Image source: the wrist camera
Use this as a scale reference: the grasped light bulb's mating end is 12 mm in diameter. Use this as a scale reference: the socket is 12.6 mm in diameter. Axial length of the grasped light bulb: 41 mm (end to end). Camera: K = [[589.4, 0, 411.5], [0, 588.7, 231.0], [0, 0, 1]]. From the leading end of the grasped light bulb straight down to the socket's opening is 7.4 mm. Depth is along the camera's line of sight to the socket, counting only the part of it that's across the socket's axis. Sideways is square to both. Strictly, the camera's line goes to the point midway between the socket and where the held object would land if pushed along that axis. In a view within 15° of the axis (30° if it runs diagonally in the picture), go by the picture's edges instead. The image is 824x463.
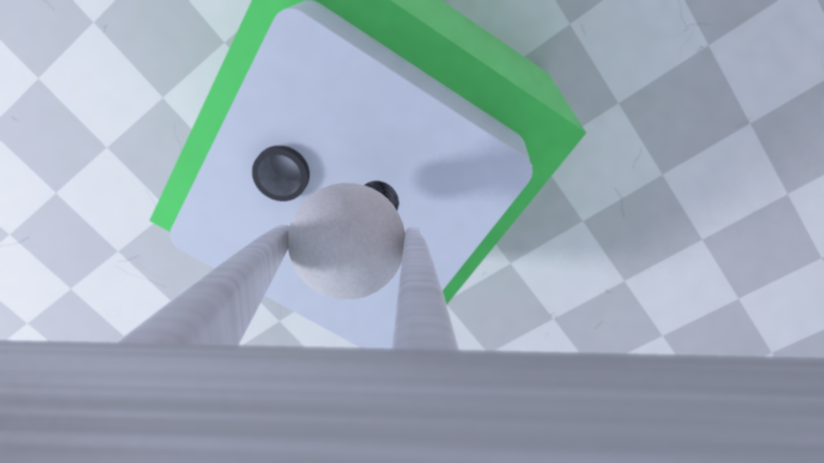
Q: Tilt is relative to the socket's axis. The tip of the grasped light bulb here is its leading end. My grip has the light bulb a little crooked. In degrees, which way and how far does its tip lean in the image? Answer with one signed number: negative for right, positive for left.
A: -8.6°
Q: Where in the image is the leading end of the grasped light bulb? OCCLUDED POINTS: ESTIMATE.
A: [378, 200]
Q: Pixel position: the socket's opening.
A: [279, 175]
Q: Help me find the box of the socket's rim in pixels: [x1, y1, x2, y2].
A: [257, 154, 301, 195]
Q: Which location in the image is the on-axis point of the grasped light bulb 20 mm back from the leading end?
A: [357, 228]
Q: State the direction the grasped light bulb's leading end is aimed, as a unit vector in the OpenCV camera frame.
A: [0.21, -0.39, 0.90]
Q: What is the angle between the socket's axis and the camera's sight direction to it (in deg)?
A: 27.1
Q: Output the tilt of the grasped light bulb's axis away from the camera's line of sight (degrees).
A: 25.7
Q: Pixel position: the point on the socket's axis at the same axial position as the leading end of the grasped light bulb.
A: [272, 185]
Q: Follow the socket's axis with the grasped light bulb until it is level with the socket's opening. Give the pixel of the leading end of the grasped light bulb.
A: [381, 189]
